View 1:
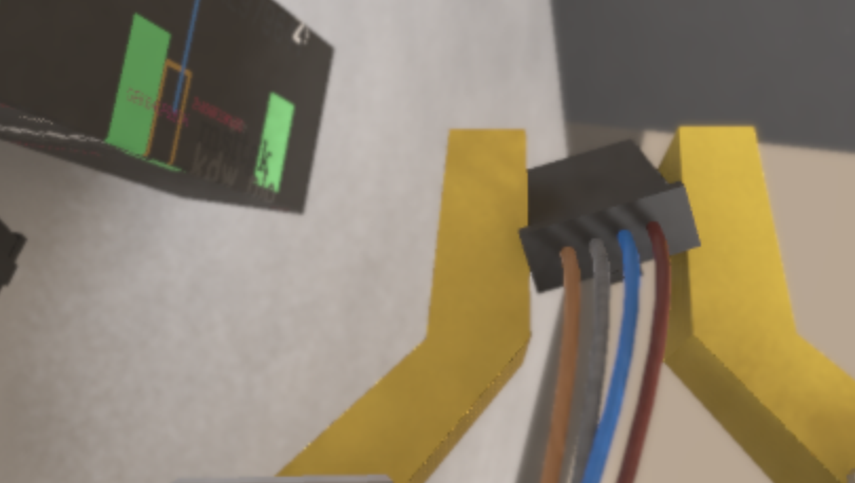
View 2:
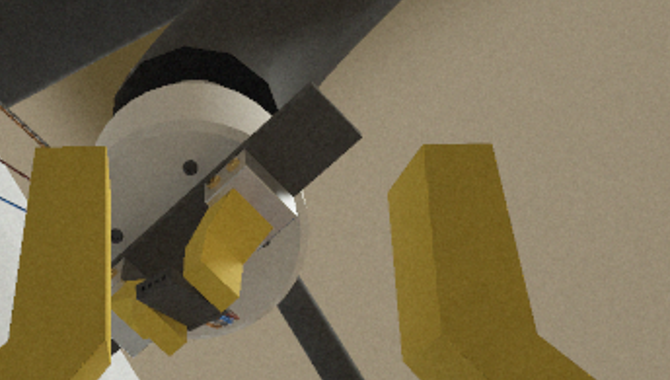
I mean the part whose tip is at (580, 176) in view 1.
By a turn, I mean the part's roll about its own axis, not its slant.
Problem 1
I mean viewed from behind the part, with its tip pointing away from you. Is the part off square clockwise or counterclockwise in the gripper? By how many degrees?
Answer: Counterclockwise, 17 deg
